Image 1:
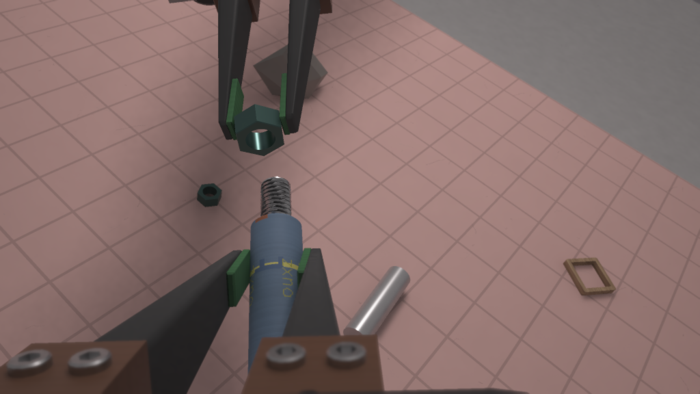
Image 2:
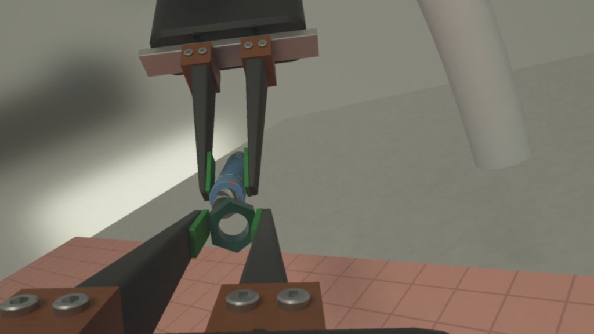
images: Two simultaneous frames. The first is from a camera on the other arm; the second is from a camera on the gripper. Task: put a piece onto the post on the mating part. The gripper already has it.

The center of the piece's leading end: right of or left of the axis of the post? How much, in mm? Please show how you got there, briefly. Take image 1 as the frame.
Leading end at (260, 139), post at (275, 185)
Gap along the axis ≈ 21.1 mm
Pushed straight on, it lands at (260, 187)
Its miss has a component of 15.5 px left
Scale that way ≈ 3.06 px/mm
Offset = 15.5 / 3.06 = 5.1 mm
Answer: Left, 5.1 mm

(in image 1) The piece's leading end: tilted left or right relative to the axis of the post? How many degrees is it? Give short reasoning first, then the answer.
Leading end at (260, 139)
10 mm back along its center line: (258, 119)
If it were straight, that would be at (260, 119)
The difference has a component of 2.6 px left
At about 2.78 px/mm, that's 2.6 / 2.78 = 0.9 mm
Its rear end leans asin(0.9 / 10) = 5° that way, so its leading end points right
Answer: Right, 5 degrees

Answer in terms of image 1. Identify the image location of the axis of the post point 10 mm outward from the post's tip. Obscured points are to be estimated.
(275, 162)

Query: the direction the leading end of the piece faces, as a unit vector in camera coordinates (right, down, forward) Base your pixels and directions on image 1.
[0.19, 0.79, -0.58]

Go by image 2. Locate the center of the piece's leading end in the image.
(232, 221)

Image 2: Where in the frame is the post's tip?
(223, 207)

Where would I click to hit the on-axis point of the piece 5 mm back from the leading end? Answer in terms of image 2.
(233, 224)

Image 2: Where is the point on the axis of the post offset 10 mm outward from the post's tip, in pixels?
(221, 214)

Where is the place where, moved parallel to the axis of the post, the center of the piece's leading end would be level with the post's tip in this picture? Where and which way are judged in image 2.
(236, 206)
